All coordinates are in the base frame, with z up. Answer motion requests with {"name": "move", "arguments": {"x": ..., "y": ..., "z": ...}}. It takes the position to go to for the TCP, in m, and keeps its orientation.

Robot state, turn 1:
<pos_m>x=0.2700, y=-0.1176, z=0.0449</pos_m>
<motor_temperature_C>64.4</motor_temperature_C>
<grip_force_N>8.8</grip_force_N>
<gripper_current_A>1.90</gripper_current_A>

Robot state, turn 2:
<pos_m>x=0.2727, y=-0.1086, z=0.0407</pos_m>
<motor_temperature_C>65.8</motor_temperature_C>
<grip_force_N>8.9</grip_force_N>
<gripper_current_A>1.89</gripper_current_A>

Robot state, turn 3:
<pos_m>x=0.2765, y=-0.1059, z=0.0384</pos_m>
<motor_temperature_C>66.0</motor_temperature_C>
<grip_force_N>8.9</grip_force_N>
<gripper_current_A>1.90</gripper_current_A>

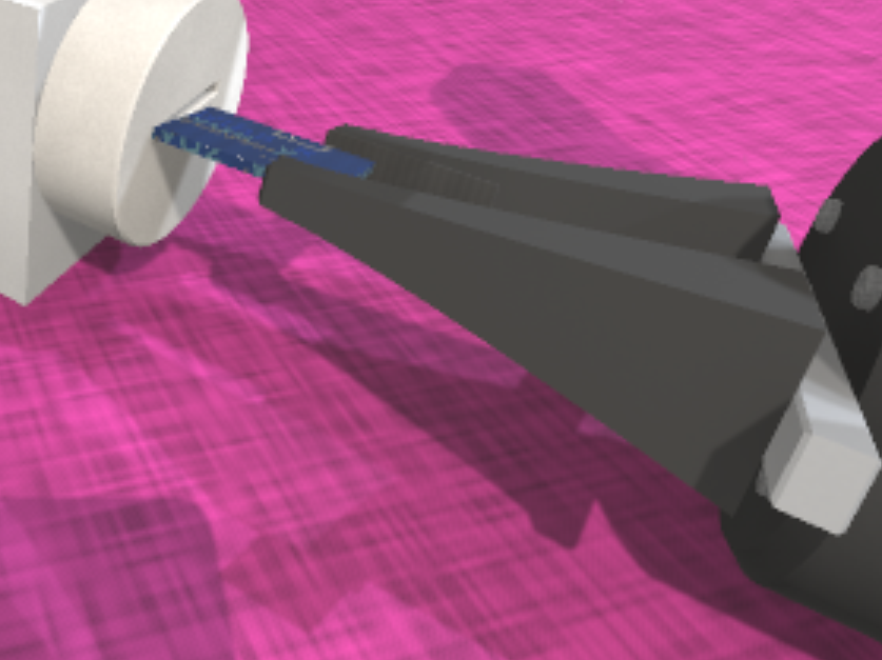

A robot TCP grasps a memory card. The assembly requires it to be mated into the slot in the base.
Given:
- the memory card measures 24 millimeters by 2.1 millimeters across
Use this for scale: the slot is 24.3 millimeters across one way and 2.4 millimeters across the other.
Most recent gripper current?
1.90 A

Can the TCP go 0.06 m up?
{"name": "move", "arguments": {"x": 0.2765, "y": -0.1059, "z": 0.0984}}
